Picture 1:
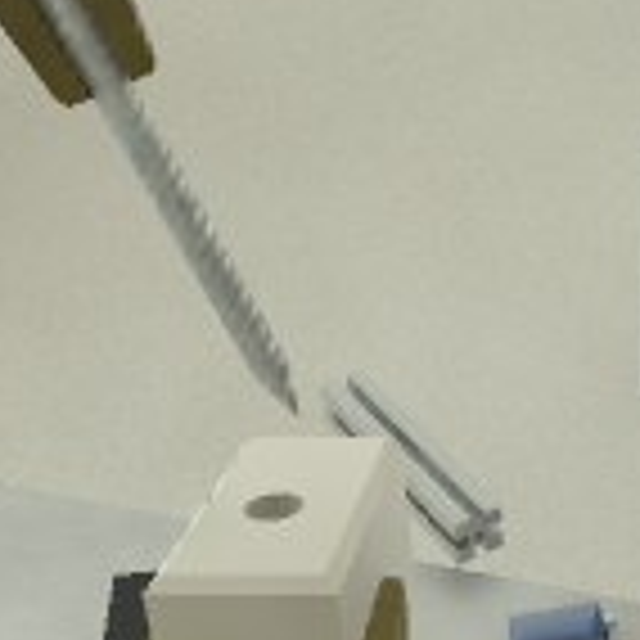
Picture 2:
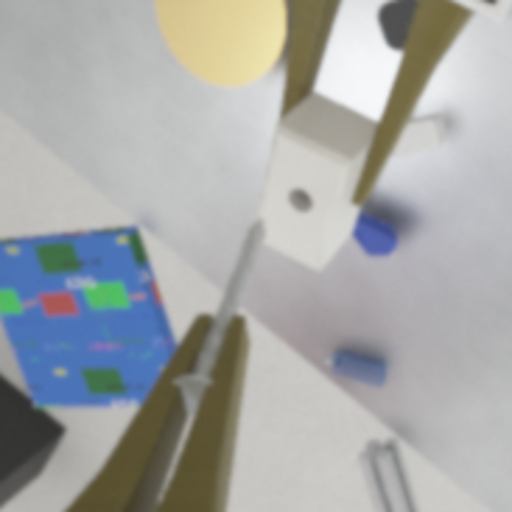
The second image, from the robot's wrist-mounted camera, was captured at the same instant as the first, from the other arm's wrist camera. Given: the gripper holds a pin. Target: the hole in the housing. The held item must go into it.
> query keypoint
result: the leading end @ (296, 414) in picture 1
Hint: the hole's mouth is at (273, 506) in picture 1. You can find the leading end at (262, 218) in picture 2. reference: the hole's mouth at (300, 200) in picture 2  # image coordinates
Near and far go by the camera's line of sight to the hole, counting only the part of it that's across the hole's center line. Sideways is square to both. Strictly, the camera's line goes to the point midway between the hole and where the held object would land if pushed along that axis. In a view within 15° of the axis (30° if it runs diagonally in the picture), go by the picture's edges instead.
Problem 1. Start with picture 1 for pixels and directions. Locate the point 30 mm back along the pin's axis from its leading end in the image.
(135, 128)
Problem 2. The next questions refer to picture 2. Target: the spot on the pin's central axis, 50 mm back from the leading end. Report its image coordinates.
(199, 387)
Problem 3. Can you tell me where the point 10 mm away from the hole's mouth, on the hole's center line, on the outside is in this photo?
(277, 224)
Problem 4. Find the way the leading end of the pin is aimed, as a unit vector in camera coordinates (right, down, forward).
[0.02, -0.57, 0.82]
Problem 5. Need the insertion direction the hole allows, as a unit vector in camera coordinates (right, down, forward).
[0.35, -0.55, 0.76]
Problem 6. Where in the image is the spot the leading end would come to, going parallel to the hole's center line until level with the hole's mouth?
(285, 195)
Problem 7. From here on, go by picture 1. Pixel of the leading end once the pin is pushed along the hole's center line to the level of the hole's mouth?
(309, 504)
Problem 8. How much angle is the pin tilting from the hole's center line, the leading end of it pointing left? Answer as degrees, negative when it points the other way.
-19
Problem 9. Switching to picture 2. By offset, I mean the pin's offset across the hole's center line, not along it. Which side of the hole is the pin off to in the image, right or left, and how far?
Left, 3.1 mm
